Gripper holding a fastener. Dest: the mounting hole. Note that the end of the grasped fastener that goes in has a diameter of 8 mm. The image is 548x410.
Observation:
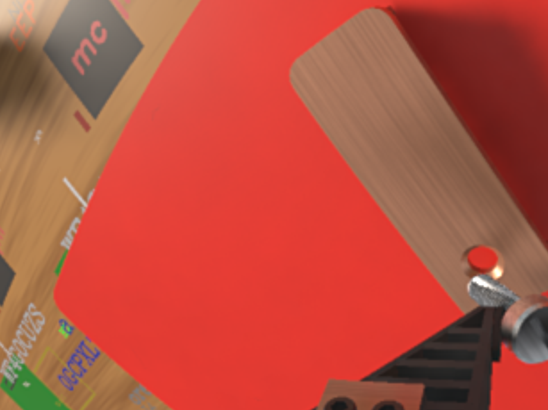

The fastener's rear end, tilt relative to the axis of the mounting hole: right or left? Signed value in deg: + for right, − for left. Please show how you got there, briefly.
Tip at (480, 286)
30 mm back along its center line: (534, 328)
If it were straight, that would be at (470, 360)
The difference has a component of 59.5 px right
At about 4.4 px/mm, that's 59.5 / 4.4 = 13.5 mm
Its rear end leans asin(13.5 / 30) = 27° that way, so its tip points left
So: 27
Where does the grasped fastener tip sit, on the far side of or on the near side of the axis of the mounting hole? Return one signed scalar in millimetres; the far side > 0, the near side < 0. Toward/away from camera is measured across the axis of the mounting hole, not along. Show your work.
Tip at (480, 286), mounting hole at (482, 263)
Gap along the axis ≈ 8.1 mm
Pushed straight in, it lands at (483, 271)
Its miss has a component of 7.2 px to the far side
Scale that way ≈ 2.97 px/mm
Offset = 7.2 / 2.97 = 2.4 mm
So: 2.4
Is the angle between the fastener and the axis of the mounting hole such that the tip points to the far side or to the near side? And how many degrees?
Far side, 18°
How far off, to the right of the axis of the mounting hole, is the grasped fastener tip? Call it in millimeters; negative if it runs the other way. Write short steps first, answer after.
Tip at (480, 286), mounting hole at (482, 263)
Gap along the axis ≈ 8.1 mm
Pushed straight in, it lands at (483, 271)
Its miss has a component of 1.8 px right
Scale that way ≈ 3.54 px/mm
Offset = 1.8 / 3.54 = 0.5 mm
So: 0.5
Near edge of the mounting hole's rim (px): (484, 250)
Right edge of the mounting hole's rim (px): (497, 266)
